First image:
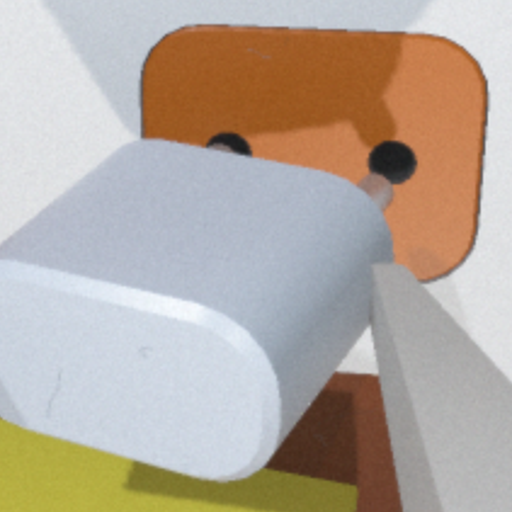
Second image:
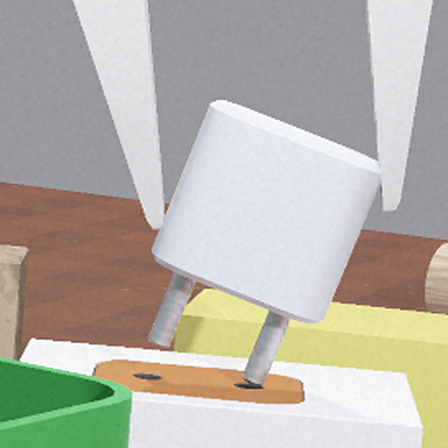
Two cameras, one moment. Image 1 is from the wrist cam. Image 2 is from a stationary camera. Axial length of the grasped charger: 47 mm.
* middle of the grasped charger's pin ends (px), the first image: (298, 174)
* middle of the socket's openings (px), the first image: (309, 158)
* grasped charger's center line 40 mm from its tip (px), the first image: (137, 339)
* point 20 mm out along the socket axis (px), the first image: (292, 238)
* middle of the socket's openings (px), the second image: (198, 381)
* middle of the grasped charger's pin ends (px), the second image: (204, 363)
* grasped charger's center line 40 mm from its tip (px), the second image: (284, 167)
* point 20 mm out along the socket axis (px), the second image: (206, 276)
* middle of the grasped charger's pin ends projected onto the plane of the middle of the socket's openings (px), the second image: (203, 381)
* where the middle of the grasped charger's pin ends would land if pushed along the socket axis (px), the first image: (301, 161)
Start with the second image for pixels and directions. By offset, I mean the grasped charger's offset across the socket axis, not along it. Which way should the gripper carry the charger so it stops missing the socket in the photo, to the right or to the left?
It should carry it to the left.
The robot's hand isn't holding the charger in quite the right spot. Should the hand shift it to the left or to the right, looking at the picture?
It should shift it to the left.
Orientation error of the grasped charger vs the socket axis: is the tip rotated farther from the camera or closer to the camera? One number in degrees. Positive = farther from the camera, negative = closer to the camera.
0
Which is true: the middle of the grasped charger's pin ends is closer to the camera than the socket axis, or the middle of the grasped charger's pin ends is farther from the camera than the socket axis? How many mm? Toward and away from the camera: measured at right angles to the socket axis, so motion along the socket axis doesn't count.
0 mm
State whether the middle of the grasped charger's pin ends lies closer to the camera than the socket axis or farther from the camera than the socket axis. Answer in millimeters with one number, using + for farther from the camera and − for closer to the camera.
0
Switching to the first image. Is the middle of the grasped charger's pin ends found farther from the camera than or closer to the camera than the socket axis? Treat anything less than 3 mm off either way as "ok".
ok
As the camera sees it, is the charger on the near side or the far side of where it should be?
the far side
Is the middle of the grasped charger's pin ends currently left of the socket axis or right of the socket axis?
left
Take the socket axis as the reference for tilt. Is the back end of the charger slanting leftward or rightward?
It slants leftward.
